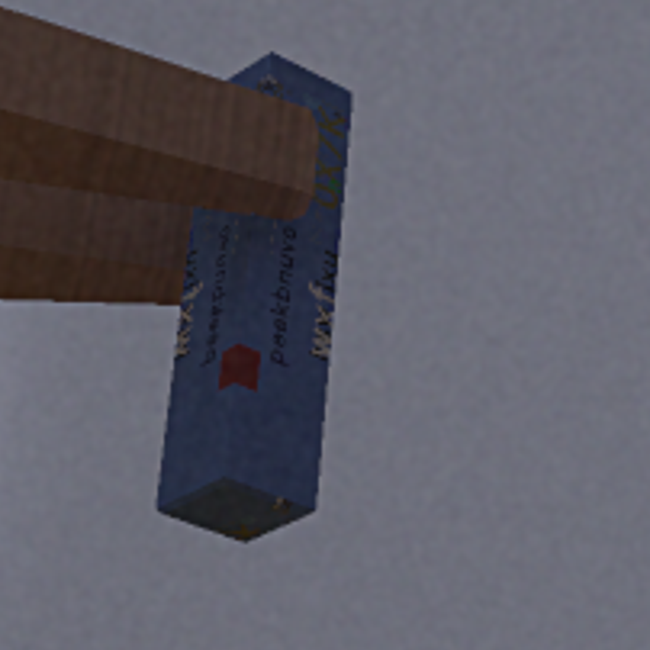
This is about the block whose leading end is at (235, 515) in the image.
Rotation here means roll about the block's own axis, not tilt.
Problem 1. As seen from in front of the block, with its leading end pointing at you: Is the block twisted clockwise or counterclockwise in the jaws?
clockwise
